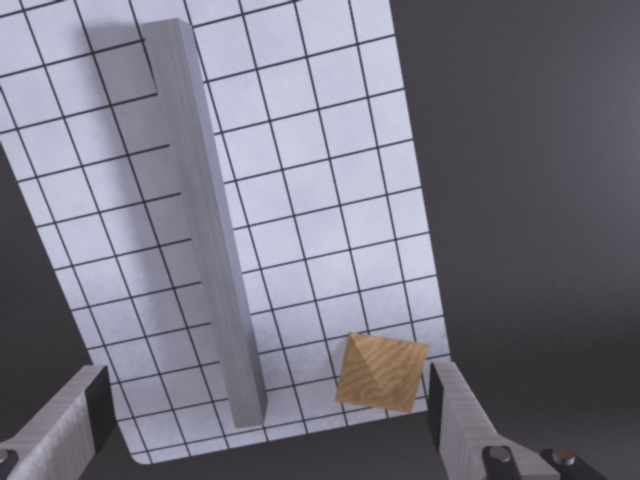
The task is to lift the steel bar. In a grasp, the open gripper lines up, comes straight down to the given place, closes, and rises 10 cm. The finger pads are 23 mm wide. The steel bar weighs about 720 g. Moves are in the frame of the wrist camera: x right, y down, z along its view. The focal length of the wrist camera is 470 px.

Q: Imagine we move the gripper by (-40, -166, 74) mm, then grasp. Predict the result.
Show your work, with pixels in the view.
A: Open fingertips: (96, 12) and (312, 9)
Their height above the table: 6 mm
Way in: clear.
The fingers overlap it by 17 mm from their tips.
Width at the pads: 17 mm
Once gripped, the pads press on it head-on.
Weight: about 720 g
Center of mass: (215, 242), 111 mm horizontally from the middle of where it's gripped
That's more twist than the pads can resist.
Answer: It swings in the fingers, since they grip too far from its center of mass.

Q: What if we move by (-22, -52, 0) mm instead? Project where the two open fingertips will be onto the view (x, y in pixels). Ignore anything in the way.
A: (47, 240) and (362, 237)

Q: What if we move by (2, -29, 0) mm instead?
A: (118, 311) and (434, 307)

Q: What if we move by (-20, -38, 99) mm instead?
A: (154, 266) and (349, 264)

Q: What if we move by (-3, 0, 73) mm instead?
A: (172, 346) and (388, 344)

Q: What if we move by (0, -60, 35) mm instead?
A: (150, 223) and (408, 220)

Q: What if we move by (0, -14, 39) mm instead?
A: (153, 331) and (407, 329)

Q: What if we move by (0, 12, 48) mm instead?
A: (160, 386) and (403, 384)

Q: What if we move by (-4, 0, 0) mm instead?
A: (99, 395) and (415, 392)
